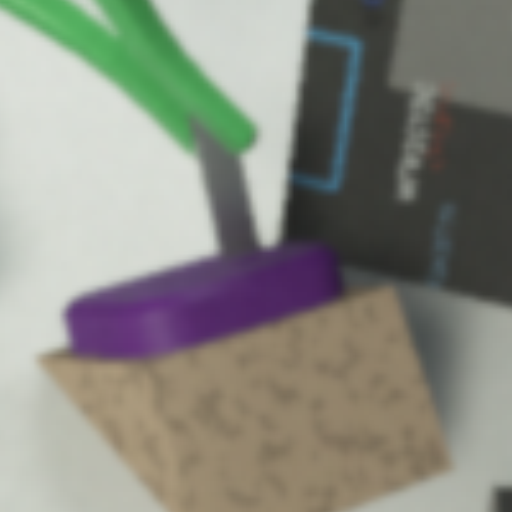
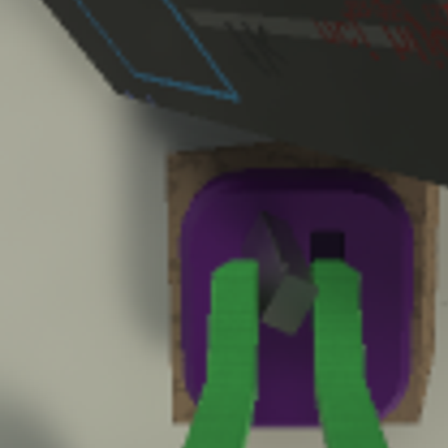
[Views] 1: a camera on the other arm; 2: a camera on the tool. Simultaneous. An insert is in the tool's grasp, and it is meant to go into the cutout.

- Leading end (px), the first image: (239, 250)
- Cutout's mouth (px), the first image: (255, 257)
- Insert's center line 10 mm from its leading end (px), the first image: (227, 194)
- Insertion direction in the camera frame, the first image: [0.23, 0.95, 0.22]
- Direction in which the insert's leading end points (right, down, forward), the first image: [0.24, 0.89, 0.39]
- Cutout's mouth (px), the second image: (327, 254)
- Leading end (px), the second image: (264, 236)
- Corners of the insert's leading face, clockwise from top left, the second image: (261, 209), (290, 223), (267, 263), (238, 250)
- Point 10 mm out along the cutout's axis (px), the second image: (330, 275)
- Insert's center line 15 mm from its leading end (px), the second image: (279, 276)
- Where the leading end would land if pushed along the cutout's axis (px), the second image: (264, 235)
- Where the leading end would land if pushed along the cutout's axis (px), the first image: (240, 254)

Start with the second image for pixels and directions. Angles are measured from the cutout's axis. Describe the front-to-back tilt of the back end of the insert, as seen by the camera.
Leaning away from the camera

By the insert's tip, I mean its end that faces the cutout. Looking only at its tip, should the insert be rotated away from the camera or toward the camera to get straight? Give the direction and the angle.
Away from the camera, 6°

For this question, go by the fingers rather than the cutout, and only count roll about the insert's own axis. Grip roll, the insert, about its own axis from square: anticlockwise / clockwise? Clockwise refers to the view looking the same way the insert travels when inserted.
Clockwise

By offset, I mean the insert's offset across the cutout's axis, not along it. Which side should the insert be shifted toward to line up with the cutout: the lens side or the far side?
the far side

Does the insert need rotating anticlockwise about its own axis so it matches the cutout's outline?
Yes

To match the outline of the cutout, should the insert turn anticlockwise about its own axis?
Yes

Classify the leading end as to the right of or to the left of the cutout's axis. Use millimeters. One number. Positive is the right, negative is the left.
-9.3

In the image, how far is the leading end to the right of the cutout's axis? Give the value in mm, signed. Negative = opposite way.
-9.3
